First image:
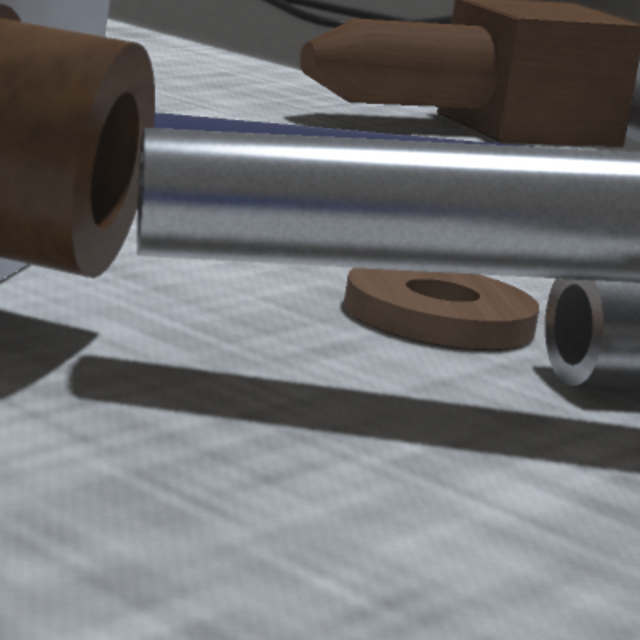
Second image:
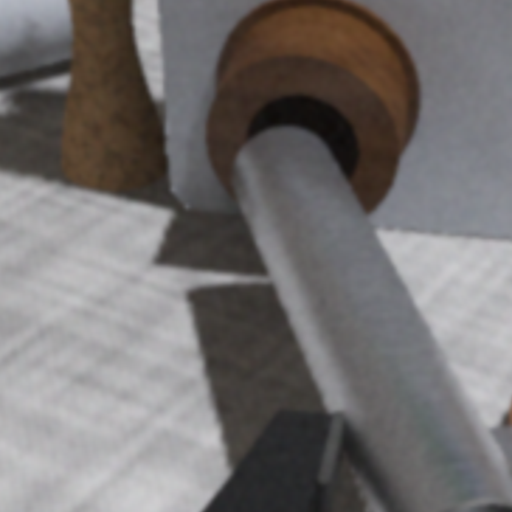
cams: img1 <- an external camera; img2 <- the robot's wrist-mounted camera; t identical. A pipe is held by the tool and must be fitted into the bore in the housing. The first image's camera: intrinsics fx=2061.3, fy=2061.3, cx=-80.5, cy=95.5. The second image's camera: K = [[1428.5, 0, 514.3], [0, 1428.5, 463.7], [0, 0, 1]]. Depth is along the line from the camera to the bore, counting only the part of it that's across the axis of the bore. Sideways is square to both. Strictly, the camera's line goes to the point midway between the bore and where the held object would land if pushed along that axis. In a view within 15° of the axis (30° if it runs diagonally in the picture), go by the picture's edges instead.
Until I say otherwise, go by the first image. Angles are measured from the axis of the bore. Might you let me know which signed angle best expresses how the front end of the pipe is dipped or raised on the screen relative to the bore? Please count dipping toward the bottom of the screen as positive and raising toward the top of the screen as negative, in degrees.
+9°
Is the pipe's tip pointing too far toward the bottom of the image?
Yes
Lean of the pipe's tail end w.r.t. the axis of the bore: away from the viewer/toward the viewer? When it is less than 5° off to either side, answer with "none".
away
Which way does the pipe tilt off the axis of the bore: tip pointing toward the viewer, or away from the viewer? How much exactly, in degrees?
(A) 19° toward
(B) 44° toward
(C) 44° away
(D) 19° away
A
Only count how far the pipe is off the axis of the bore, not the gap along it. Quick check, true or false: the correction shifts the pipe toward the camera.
False
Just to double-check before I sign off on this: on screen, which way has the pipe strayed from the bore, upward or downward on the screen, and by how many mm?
Downward, 3.4 mm
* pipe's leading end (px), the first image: (140, 191)
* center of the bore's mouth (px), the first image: (115, 160)
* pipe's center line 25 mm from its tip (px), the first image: (330, 201)
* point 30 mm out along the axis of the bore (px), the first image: (334, 204)
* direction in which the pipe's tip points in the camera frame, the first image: [-1.00, -0.05, 0.07]
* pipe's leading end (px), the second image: (284, 175)
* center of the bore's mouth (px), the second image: (302, 147)
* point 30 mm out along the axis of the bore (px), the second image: (276, 240)
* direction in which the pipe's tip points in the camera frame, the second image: [-0.33, -0.57, 0.76]
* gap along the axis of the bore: 0.0048 m
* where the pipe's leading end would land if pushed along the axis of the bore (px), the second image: (288, 162)
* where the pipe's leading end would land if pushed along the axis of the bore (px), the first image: (106, 184)
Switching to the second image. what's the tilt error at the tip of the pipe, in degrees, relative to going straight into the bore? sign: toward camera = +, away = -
-9°
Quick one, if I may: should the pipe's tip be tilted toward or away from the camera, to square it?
Toward
